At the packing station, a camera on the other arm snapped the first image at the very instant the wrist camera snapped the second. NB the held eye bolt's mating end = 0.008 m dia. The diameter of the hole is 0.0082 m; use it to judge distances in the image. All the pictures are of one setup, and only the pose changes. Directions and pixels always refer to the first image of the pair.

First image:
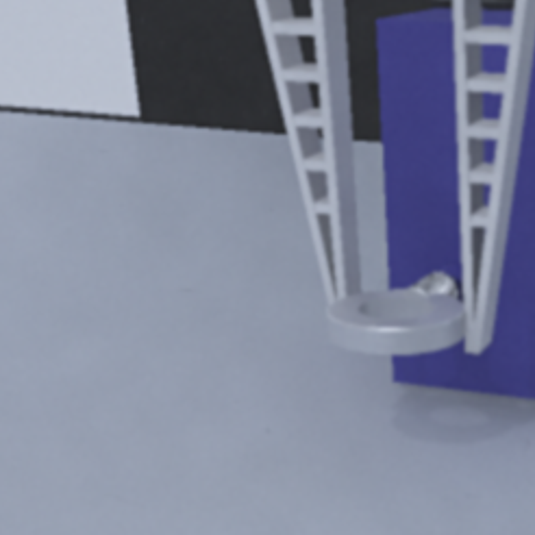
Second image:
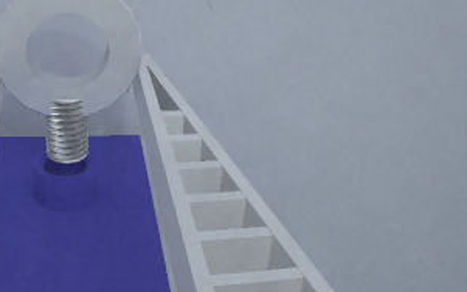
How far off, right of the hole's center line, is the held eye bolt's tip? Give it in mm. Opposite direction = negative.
0
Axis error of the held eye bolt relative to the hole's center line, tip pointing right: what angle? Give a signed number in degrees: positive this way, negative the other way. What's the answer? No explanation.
1

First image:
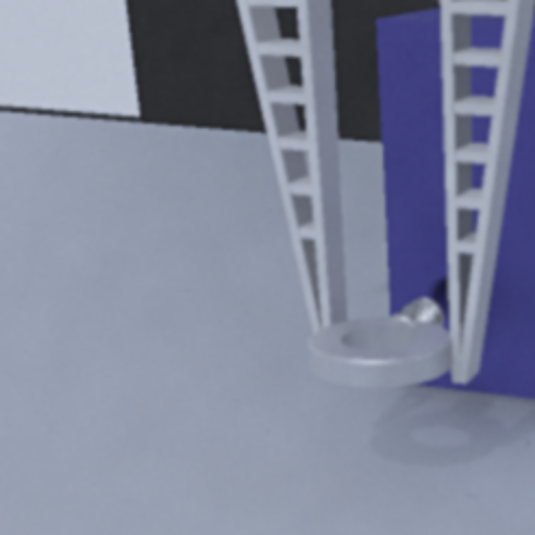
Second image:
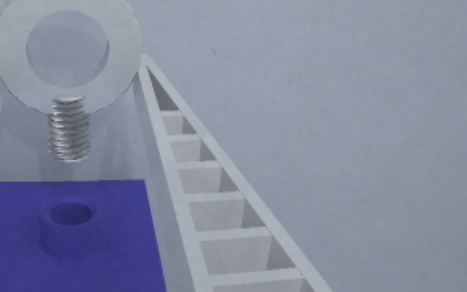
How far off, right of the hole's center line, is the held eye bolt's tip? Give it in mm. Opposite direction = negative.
0
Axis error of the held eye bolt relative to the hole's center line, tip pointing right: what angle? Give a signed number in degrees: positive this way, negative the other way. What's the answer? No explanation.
0
